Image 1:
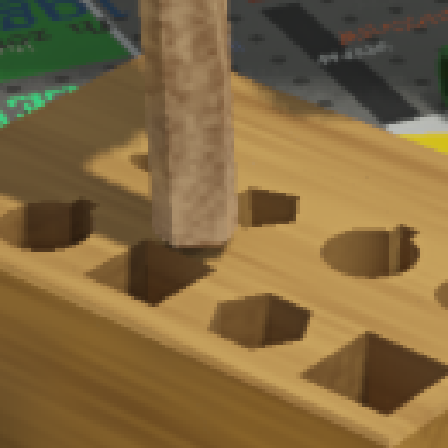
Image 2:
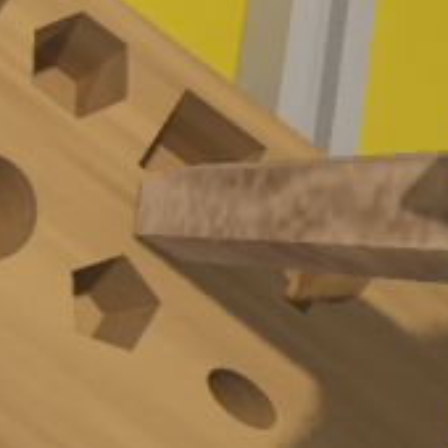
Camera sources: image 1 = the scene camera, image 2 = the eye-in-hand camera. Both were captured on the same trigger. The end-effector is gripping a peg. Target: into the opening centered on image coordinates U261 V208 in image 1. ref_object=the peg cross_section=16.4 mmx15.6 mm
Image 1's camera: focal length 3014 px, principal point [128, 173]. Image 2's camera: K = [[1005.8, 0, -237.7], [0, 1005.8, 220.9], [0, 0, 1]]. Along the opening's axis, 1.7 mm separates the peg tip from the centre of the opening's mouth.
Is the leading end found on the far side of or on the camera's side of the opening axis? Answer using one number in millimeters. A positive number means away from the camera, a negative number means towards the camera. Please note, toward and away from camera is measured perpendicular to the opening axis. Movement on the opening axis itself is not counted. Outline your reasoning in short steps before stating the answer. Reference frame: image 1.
Image 1: leading end at [197, 238], opening at [261, 208]
Image 2: leading end at [172, 210], opening at [113, 302]
Let g be the gap along the axis, d the offset away from image 1's camera, and s the offset to the right in image 1
s ≈ -12.3 mm
In image 1 it looks -5.7 mm out along the axis: 0.87 g + 0.49 d + 0.01 s = -5.7
In image 2 it looks -12.7 mm across the axis (down is positive): 0.99 d - 0.15 s = -12.7
Solving: g = 1.9 mm, d = -14.7 mm
=> -14.7

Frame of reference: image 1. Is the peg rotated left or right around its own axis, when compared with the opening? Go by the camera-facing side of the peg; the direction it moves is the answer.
left

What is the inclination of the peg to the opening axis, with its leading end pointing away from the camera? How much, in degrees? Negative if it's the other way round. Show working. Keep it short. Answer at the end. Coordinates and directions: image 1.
If it were straight, the peg would be seen about 60° from end-on
It's seen about 73° from end-on
Its tail end leans 73 - 60 = 13° away from the camera, so its leading end points towards the camera
=> -13

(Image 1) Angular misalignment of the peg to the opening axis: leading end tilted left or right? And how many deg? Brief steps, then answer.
Leading end at [197, 238]
30 mm back along its center line: [189, 85]
If it were straight, that would be at [195, 97]
The difference has a component of 6.6 px left
At about 5.39 px/mm, that's 6.6 / 5.39 = 1.2 mm
Its tail end leans asin(1.2 / 30) = 2° that way, so its leading end points right
=> right, 2°

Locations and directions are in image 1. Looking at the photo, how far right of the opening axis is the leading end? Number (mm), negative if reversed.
-12.3

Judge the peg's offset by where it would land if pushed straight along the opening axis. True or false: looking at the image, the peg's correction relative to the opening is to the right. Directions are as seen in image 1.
True
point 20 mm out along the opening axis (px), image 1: [261, 116]
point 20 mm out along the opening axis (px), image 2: [179, 286]
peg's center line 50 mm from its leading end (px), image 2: [419, 212]
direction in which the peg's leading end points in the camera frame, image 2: [-0.21, -0.02, 0.98]
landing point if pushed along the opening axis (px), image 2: [166, 212]
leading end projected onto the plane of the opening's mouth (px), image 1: [197, 246]
